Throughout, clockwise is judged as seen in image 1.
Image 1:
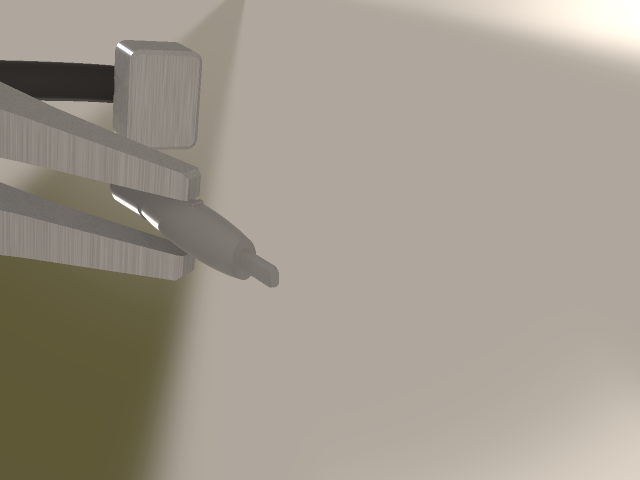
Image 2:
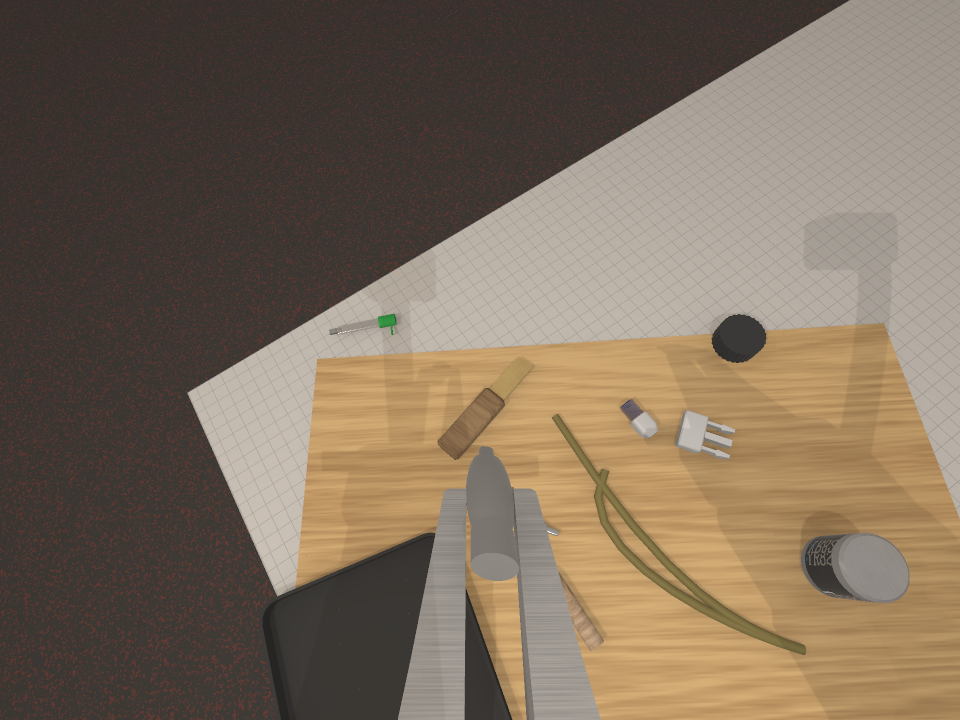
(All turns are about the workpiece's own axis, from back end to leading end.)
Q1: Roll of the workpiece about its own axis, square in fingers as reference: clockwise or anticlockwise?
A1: anticlockwise

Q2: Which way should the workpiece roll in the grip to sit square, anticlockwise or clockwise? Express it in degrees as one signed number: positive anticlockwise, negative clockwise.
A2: -10
